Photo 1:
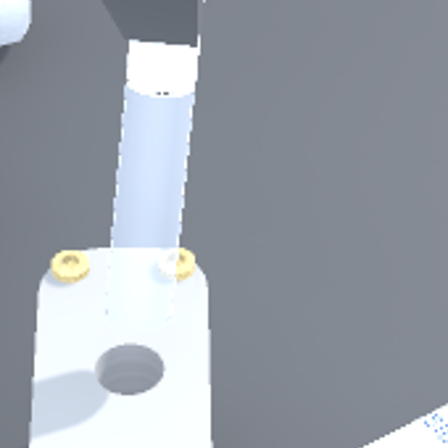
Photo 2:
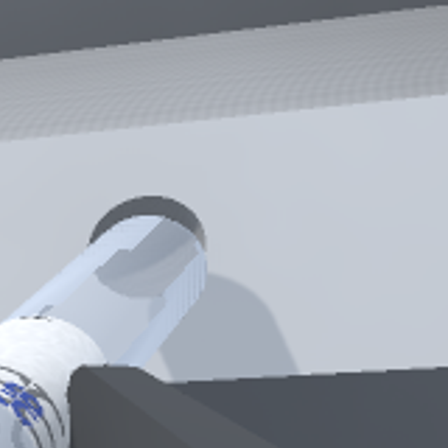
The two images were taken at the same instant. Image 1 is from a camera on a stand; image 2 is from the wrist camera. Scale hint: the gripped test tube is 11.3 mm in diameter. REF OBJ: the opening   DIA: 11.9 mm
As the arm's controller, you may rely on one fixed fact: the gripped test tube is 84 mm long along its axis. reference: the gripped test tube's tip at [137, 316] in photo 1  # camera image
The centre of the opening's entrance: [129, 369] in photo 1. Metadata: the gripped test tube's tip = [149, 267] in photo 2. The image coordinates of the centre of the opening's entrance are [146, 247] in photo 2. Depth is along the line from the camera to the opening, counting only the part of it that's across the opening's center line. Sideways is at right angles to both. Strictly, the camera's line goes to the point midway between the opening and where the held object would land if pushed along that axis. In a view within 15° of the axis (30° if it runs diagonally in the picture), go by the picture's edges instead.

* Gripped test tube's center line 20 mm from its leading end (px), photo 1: [148, 207]
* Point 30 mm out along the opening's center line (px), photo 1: [124, 237]
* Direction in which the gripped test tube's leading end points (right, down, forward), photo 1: [-0.10, 0.96, 0.26]
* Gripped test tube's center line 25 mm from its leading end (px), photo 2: [89, 329]
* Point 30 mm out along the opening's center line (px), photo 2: [182, 348]
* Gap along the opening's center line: 11.4 mm
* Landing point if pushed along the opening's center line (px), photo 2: [137, 233]
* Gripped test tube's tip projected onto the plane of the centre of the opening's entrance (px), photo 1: [139, 365]
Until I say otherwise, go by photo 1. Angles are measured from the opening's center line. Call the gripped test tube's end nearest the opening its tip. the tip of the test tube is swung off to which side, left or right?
left
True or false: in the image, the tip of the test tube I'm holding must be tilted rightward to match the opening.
True
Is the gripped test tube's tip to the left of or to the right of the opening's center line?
Right
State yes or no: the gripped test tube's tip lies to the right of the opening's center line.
Yes
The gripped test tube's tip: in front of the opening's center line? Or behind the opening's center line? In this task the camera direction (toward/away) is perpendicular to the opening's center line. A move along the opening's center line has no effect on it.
Behind
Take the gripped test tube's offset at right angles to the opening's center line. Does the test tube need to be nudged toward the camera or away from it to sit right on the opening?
Toward it
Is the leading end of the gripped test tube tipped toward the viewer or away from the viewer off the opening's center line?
Toward
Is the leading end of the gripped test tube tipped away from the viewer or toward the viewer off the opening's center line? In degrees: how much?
17° toward
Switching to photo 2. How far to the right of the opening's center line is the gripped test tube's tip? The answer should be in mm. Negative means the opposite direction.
-0.3
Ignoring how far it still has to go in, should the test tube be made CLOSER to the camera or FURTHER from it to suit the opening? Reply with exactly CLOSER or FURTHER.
FURTHER
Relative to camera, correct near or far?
Far
